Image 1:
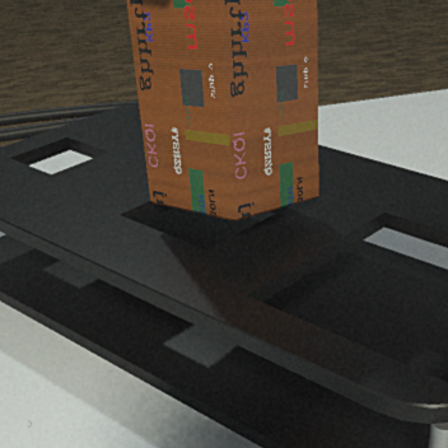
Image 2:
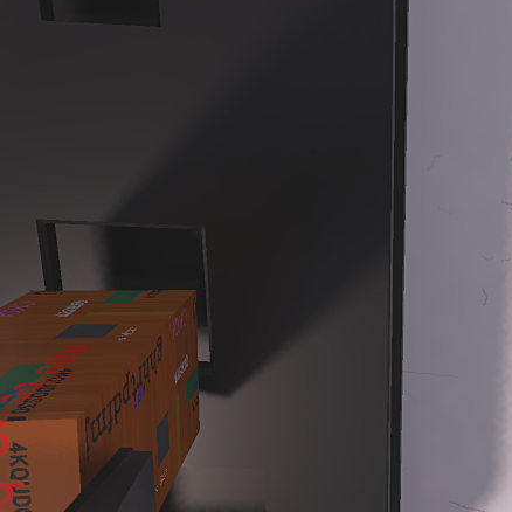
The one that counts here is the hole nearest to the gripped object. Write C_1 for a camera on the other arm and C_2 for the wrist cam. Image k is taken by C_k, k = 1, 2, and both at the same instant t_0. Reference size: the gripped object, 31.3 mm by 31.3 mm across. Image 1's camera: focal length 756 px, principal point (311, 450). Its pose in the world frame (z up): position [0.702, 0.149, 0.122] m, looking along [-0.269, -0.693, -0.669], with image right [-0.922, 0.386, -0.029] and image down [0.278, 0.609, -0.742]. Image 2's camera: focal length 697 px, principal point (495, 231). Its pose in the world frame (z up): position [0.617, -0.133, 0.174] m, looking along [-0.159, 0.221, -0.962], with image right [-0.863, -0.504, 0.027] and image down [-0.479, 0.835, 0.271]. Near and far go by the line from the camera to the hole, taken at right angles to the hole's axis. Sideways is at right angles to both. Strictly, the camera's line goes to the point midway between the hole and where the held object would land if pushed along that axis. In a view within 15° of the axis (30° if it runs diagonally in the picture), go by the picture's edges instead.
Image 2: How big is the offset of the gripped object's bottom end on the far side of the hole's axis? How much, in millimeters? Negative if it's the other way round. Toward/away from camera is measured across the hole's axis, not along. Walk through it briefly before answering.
Image 2: leading end at (119, 361), hole at (128, 300)
Image 1: leading end at (235, 200), hole at (207, 209)
Let g be the gap along the axis, d the offset away from image 2's camera, and s the offset downward in image 2
s ≈ 8.7 mm
In image 2 it looks 9.4 mm out along the axis: 0.55 g + 0.84 d - 0.04 s = 9.4
In image 1 it looks 1.4 mm out along the axis: 0.91 g - 0.4 d - 0.05 s = 1.4
Solving: g = 5.5 mm, d = 8.0 mm
Final answer: +8.0
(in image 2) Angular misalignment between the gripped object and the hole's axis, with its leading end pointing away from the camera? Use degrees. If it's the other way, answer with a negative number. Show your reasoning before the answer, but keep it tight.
If it were straight, the gripped object would be seen about 36° from end-on
It's seen about 26° from end-on
Its rear end leans 36 - 26 = 10° toward the camera, so its leading end points away from the camera
Final answer: +10
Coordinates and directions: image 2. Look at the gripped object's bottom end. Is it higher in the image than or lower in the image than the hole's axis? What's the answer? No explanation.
lower
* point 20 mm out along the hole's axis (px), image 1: (198, 135)
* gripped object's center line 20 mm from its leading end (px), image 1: (230, 119)
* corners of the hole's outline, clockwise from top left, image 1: (124, 214), (208, 176), (289, 203), (206, 247)
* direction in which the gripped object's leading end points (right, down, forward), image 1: [0.01, 0.86, 0.51]
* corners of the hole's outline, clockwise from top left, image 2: (42, 224), (199, 231), (208, 370), (60, 365)
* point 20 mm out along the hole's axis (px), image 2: (76, 339)
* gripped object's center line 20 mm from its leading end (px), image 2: (83, 399)
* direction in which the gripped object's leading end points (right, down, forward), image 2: [-0.19, -0.17, 0.97]
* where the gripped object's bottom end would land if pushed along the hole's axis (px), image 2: (132, 350)
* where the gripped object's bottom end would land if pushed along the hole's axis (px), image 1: (237, 220)
